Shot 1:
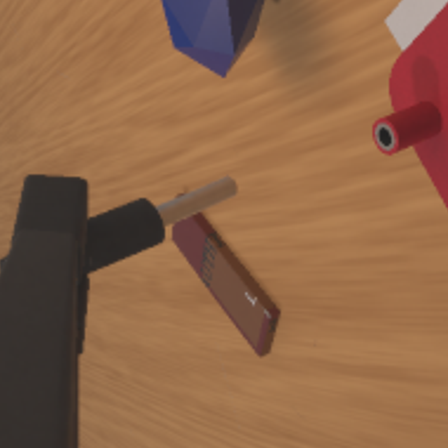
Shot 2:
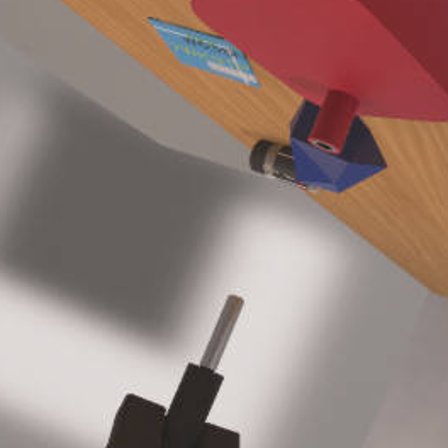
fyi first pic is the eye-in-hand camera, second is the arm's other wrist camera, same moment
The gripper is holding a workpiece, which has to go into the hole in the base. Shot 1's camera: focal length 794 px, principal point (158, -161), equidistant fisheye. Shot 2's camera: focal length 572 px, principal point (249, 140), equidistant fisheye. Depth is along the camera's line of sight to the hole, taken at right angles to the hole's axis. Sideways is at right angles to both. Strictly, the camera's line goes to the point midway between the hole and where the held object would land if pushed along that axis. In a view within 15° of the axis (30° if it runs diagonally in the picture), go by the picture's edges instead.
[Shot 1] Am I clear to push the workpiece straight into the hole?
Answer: No. Swing the workpiece's rear end 5 degrees up in the image and 6 degrees away from the camera, pivoting on its tip. Shift the workpiece 0.001 m down in the image and 0.007 m away from the camera. Then guide it straight in.
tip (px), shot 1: (232, 185)
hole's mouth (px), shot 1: (385, 136)
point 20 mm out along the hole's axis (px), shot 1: (310, 165)
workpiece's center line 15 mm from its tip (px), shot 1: (164, 214)
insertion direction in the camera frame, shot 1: [0.89, -0.09, 0.44]
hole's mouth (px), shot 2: (324, 145)
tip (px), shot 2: (237, 296)
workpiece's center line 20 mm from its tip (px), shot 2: (203, 377)
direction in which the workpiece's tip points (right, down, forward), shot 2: [0.37, -0.86, 0.34]
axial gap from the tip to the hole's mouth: 0.041 m
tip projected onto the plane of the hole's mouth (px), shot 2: (307, 133)
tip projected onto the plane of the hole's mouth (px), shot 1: (401, 123)

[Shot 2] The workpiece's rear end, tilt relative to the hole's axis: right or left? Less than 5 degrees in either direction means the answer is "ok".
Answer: ok

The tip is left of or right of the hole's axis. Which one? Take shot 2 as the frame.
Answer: left

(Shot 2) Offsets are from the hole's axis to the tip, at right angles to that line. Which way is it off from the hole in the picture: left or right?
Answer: Left
